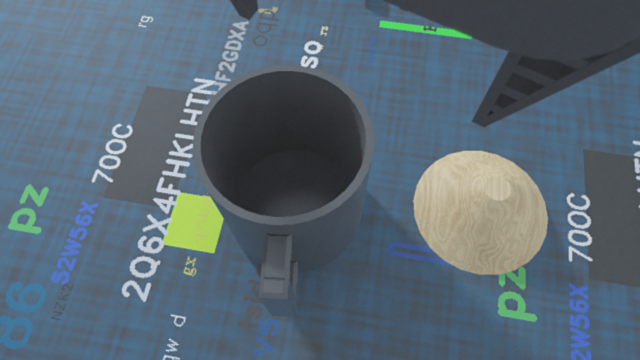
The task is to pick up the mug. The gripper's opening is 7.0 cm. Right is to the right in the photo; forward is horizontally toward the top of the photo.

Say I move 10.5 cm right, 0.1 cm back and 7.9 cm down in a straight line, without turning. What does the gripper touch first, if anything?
Nothing
